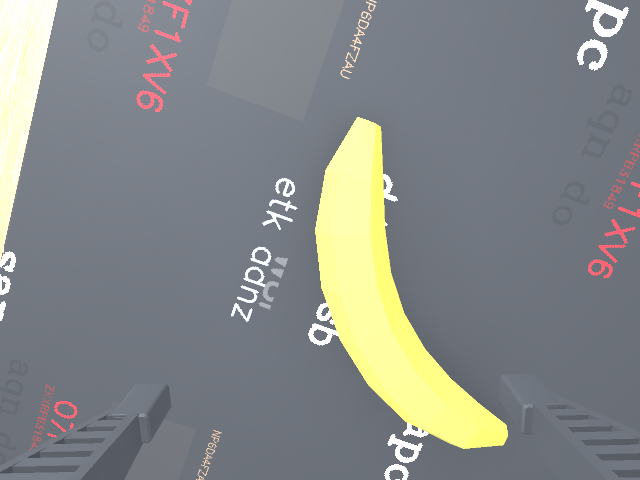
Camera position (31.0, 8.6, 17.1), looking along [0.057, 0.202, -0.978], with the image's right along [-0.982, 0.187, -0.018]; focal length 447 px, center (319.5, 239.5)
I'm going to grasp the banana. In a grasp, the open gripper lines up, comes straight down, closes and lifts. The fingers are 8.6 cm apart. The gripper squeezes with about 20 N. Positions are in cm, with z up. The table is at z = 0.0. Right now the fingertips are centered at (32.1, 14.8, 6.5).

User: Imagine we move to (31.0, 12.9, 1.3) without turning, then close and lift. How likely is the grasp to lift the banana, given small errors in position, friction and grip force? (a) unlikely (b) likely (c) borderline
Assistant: c
